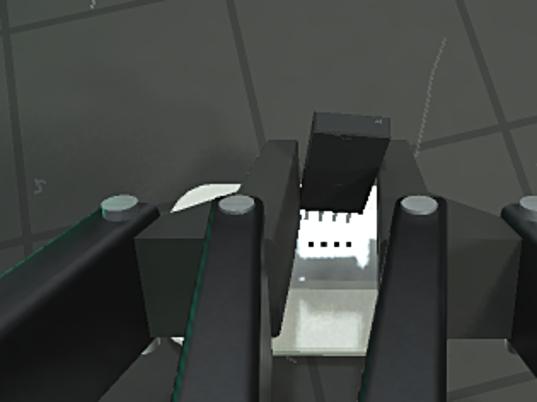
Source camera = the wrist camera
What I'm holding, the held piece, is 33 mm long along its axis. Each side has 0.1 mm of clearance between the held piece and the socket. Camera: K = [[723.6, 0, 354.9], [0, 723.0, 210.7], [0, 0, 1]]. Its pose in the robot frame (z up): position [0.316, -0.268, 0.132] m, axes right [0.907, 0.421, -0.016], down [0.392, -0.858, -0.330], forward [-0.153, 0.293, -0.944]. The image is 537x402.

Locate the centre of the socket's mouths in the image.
[330, 244]

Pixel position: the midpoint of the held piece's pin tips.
[326, 219]

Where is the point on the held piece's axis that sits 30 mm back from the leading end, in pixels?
[350, 133]

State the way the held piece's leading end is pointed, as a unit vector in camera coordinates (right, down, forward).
[-0.15, 0.43, 0.89]

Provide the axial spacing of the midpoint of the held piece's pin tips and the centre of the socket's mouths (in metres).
0.013 m

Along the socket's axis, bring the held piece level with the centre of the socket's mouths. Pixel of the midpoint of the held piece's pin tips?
[330, 240]

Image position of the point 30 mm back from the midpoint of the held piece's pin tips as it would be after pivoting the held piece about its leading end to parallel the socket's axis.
[315, 153]

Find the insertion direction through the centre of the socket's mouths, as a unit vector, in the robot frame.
[0.00, 0.00, -1.00]

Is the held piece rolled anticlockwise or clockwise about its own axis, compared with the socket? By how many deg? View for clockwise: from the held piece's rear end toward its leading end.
0°

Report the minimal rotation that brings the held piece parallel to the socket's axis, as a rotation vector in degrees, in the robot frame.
[10, -6, 0]

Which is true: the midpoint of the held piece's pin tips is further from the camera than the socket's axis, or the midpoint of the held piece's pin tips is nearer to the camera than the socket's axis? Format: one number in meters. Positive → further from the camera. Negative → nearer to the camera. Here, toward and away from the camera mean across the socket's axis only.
0.001

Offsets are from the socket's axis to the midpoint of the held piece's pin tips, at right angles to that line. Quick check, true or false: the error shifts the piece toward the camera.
False

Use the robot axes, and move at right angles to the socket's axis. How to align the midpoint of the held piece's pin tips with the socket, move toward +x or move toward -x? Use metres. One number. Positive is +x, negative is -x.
0.000

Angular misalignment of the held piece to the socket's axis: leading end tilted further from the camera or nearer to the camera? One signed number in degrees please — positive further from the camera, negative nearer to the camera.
-5

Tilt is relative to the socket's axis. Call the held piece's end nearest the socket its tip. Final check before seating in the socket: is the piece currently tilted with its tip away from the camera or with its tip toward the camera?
It is tilted with its tip 5° toward the camera.

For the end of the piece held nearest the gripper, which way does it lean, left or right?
right

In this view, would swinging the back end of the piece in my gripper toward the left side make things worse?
No
